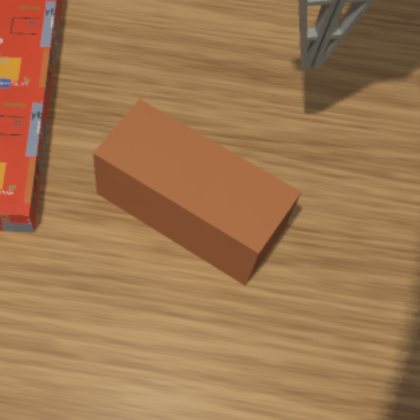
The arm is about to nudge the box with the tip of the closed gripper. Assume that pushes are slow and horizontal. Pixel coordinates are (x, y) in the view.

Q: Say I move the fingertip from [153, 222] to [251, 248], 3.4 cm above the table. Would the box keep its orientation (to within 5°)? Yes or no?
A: No
